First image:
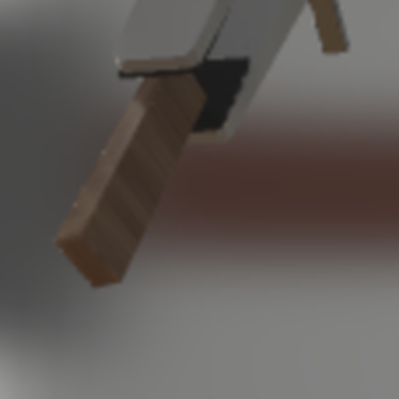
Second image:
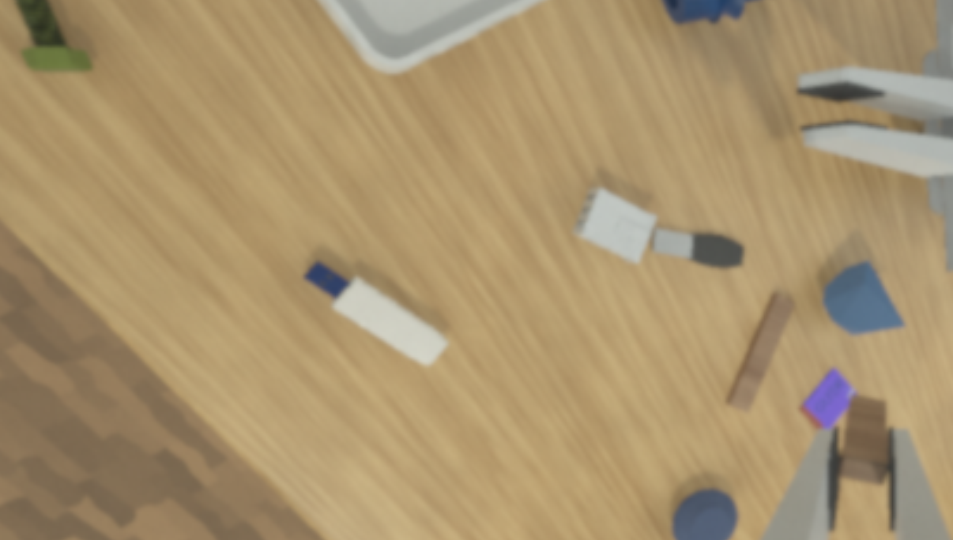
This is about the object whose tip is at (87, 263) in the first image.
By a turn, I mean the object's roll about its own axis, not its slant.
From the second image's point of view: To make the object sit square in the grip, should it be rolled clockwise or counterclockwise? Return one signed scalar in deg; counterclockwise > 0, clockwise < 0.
12
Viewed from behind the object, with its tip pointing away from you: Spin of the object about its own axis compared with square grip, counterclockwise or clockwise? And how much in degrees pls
12° clockwise
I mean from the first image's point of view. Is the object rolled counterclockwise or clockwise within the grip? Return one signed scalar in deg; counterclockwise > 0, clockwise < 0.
12
